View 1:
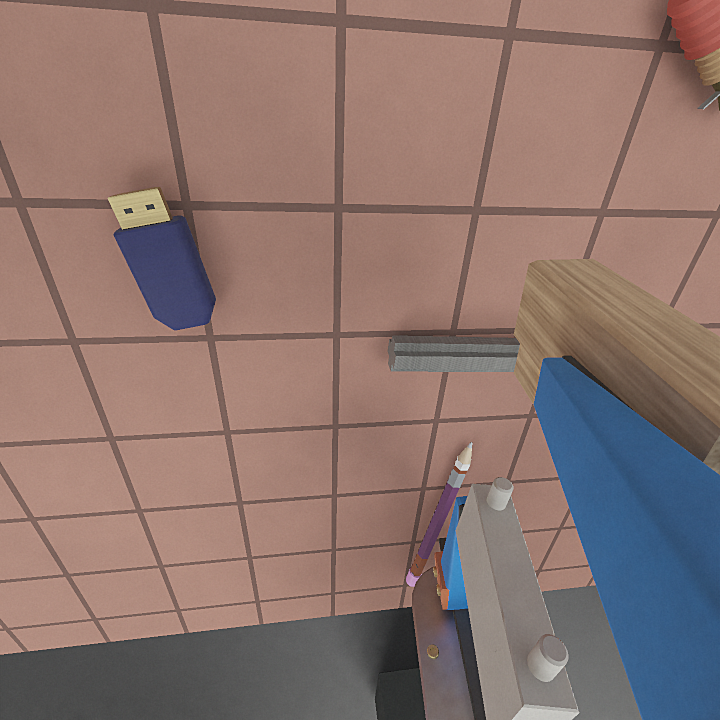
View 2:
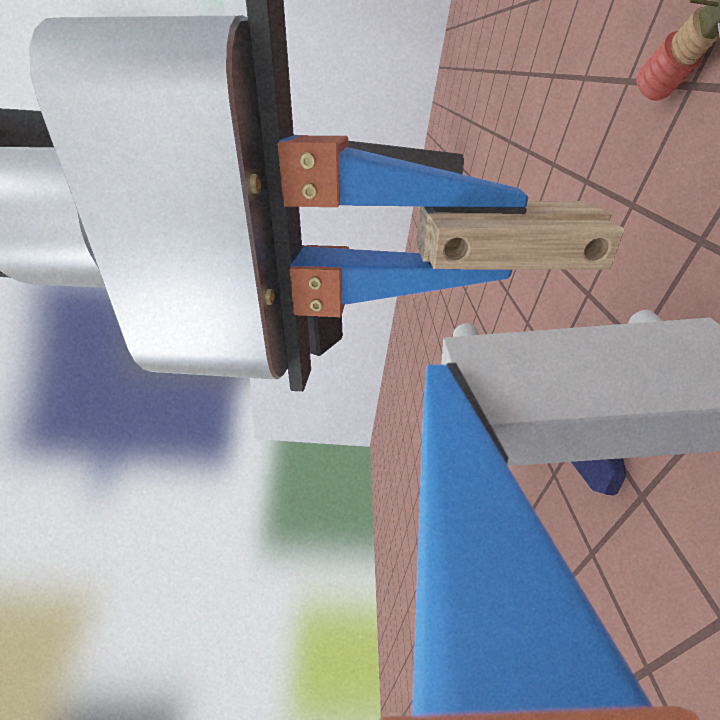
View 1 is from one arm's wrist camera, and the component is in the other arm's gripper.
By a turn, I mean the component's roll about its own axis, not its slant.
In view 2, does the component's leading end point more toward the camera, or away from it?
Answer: Away
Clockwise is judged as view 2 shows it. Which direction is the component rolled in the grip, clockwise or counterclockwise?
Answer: Counterclockwise
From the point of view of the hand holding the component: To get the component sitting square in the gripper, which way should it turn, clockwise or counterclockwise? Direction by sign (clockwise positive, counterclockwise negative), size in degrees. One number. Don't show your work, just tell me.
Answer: 4
